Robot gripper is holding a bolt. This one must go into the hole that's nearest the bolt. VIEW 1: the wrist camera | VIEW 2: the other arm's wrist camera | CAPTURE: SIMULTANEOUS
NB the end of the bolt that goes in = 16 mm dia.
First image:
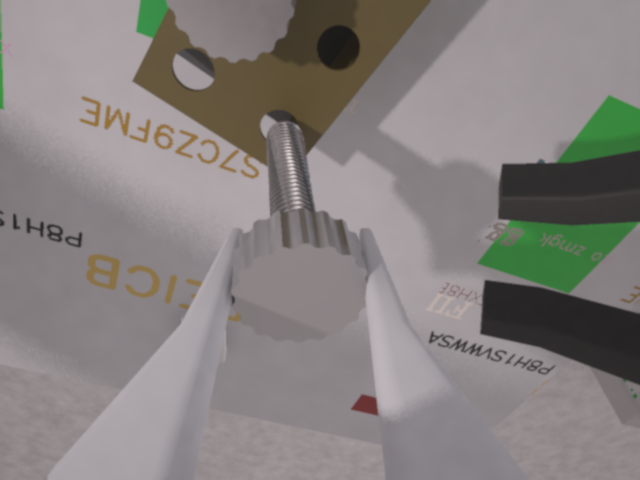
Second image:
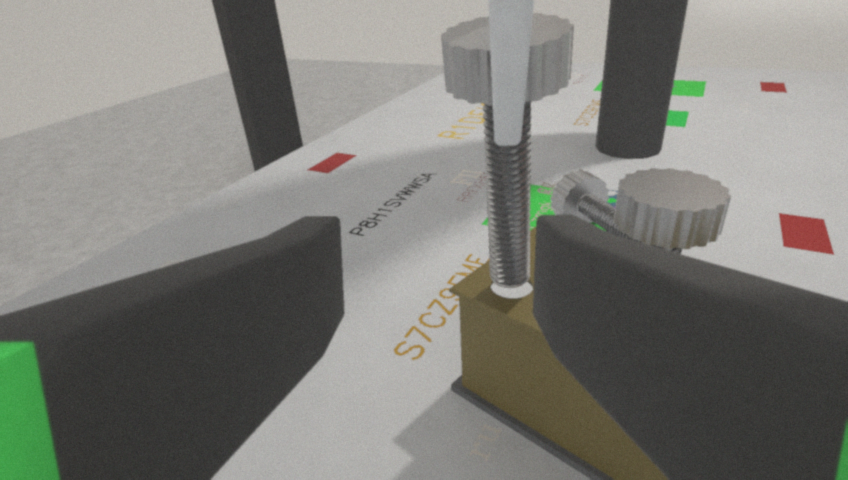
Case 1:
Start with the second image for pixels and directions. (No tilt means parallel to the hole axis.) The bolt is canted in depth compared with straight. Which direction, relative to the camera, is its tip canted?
Away from the camera
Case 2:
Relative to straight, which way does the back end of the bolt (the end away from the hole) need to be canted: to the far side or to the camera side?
Far side
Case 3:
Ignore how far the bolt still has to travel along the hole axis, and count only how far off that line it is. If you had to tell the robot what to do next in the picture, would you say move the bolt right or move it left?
I'd say move it right.
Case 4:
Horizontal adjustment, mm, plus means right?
1.0 mm
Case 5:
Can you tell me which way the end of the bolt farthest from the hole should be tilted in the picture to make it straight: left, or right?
Right
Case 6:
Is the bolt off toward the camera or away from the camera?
toward the camera
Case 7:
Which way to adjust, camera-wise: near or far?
Far.
